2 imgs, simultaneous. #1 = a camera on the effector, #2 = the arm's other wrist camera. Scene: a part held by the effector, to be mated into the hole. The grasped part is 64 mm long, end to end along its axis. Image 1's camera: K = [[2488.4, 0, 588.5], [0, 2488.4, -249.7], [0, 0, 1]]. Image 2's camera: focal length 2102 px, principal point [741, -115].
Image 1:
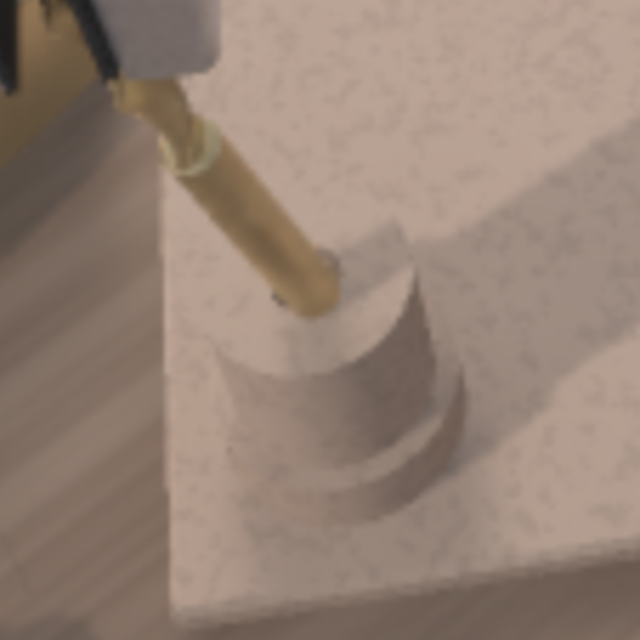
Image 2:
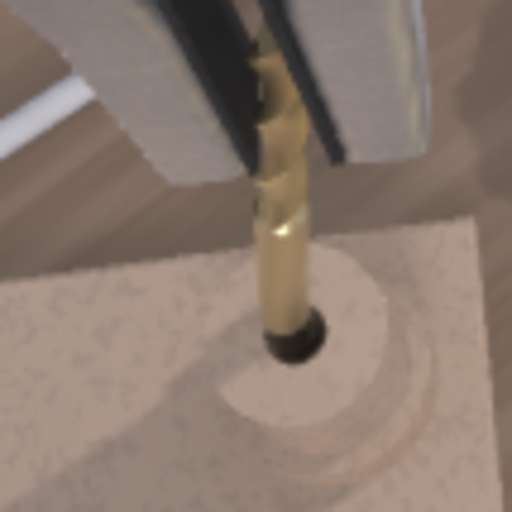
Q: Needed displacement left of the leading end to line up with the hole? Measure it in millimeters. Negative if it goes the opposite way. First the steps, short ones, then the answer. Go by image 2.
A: Leading end at [284, 313], hole at [295, 333]
Gap along the axis ≈ 0.5 mm
Pushed straight in, it lands at [285, 314]
Its miss has a component of 11.7 px left
Scale that way ≈ 10.1 px/mm
Offset = 11.7 / 10.1 = 1.2 mm
So: -1.2

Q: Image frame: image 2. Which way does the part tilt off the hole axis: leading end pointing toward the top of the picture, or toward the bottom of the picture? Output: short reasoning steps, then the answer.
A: Leading end at [284, 313]
50 mm back along its center line: [277, 108]
If it were straight, that would be at [160, 167]
The difference has a component of 63.7 px toward the top of the picture
At about 12.37 px/mm, that's 63.7 / 12.37 = 5.1 mm
Its rear end leans asin(5.1 / 50) = 6° that way, so its leading end points toward the bottom of the picture
So: down

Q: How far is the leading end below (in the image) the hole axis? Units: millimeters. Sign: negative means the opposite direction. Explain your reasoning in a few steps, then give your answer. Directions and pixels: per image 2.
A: Leading end at [284, 313], hole at [295, 333]
Gap along the axis ≈ 0.5 mm
Pushed straight in, it lands at [285, 314]
Its miss has a component of 19.6 px toward the top of the picture
Scale that way ≈ 10.1 px/mm
Offset = 19.6 / 10.1 = 1.9 mm
So: -1.9

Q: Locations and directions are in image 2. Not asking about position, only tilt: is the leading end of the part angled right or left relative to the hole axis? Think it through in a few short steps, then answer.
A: Leading end at [284, 313]
50 mm back along its center line: [277, 108]
If it were straight, that would be at [160, 167]
The difference has a component of 107.6 px right
At about 12.82 px/mm, that's 107.6 / 12.82 = 8.4 mm
Its rear end leans asin(8.4 / 50) = 10° that way, so its leading end points left
So: left
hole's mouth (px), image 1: [304, 276]
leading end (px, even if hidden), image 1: [315, 294]
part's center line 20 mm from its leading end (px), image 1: [231, 194]
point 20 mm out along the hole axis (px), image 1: [265, 149]
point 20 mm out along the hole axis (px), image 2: [254, 285]
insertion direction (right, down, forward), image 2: [-0.01, 0.41, 0.91]
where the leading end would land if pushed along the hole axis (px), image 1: [316, 297]
